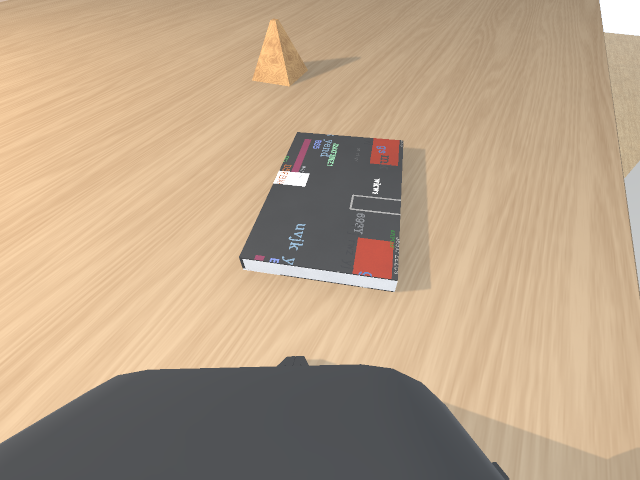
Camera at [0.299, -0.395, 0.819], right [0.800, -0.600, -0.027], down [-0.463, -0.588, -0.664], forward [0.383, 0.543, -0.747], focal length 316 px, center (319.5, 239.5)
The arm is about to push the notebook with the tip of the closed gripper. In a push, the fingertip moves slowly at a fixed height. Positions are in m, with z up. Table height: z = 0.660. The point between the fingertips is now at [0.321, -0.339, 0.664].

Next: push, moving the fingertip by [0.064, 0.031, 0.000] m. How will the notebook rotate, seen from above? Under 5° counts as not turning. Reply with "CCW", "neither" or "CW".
CCW

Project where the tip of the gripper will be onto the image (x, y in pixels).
[354, 258]

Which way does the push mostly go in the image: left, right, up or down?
up

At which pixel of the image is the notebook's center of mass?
[335, 195]
